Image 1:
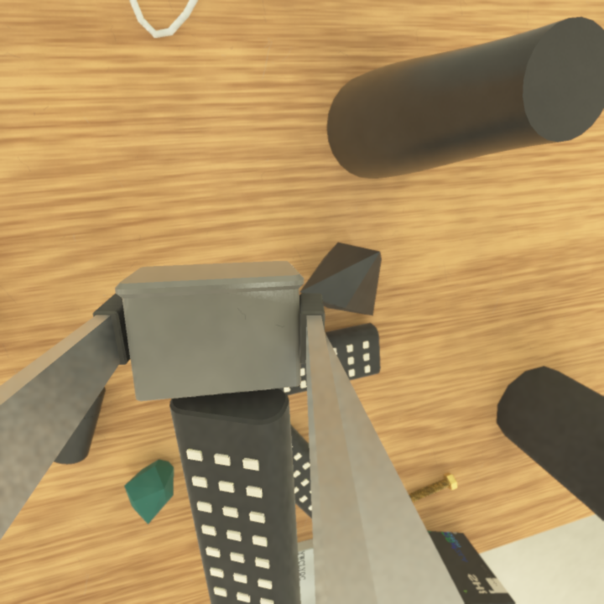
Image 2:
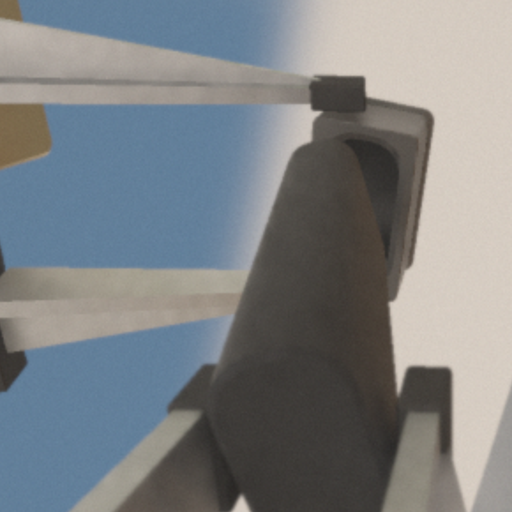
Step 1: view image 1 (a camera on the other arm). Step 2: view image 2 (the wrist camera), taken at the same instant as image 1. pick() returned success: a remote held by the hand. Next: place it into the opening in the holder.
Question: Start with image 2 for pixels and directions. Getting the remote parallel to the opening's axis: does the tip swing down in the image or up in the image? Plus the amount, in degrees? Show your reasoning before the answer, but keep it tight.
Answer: Tip at (337, 212)
50 mm back along its center line: (332, 271)
If it were straight, that would be at (296, 275)
The difference has a component of 2.9 px up in the image
At about 4.35 px/mm, that's 2.9 / 4.35 = 0.7 mm
Its rear end leans asin(0.7 / 50) = 1° that way, so its tip points down in the image
Answer: Up, 1°

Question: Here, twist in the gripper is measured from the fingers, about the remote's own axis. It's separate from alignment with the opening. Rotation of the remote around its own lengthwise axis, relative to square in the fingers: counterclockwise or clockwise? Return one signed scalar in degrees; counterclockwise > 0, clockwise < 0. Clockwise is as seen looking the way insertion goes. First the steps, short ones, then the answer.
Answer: Across its tip, its midline runs from (307, 219) to (367, 204)
Square in the fingers, that would run from (306, 212) to (368, 211)
So it's rolled about 13° counterclockwise
Answer: 13

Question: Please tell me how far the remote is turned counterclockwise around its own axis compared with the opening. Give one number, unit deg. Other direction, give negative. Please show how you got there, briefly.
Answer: Across its tip, its midline runs from (307, 219) to (367, 204)
Matched to the opening, that would run from (306, 207) to (368, 216)
So it's rolled about 23° counterclockwise
Answer: 23

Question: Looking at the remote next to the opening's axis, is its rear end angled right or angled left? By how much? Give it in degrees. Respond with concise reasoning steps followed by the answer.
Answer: Tip at (337, 212)
50 mm back along its center line: (332, 271)
If it were straight, that would be at (296, 275)
The difference has a component of 36.6 px right
At about 4.53 px/mm, that's 36.6 / 4.53 = 8.1 mm
Its rear end leans asin(8.1 / 50) = 9° that way, so its tip points left
Answer: Right, 9°

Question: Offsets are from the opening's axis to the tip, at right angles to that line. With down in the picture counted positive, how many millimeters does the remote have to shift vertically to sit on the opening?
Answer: 2.6 mm

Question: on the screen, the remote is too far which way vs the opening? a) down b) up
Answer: b

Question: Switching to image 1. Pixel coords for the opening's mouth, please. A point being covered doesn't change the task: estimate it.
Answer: (222, 374)

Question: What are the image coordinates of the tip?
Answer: (228, 397)

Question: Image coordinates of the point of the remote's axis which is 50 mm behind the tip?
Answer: (243, 506)

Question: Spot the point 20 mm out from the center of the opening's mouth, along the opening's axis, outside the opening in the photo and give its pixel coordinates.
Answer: (226, 427)

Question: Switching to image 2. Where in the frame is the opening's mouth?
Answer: (356, 214)

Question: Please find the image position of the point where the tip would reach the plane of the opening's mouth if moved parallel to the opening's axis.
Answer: (342, 205)

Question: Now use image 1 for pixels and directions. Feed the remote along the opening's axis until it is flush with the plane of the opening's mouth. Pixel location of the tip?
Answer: (227, 379)

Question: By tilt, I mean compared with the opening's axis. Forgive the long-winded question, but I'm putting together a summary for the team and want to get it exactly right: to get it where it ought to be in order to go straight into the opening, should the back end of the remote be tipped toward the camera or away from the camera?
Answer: Toward

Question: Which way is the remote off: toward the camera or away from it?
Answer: Toward the camera, 4.4 mm.

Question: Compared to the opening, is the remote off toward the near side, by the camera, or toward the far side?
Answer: Toward the near side, 4.4 mm.
